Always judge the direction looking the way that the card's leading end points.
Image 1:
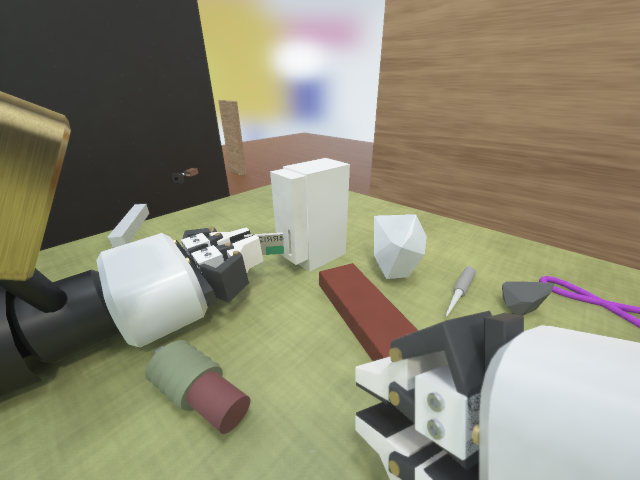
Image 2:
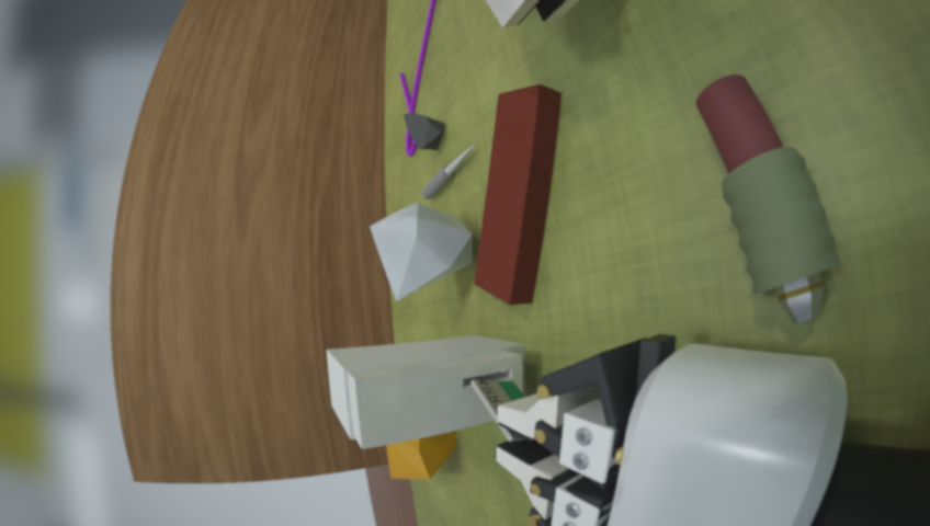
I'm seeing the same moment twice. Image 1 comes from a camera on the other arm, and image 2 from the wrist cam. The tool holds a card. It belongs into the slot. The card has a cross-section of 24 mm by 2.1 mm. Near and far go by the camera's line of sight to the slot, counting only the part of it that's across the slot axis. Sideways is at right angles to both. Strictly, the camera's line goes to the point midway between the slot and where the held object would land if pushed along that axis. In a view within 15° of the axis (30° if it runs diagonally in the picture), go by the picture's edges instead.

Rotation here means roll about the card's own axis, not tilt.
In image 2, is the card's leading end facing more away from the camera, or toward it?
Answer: away
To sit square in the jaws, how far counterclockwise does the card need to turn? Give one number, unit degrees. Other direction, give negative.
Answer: 16
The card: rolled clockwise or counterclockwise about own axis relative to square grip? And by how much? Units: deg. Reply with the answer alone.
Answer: 16 degrees clockwise
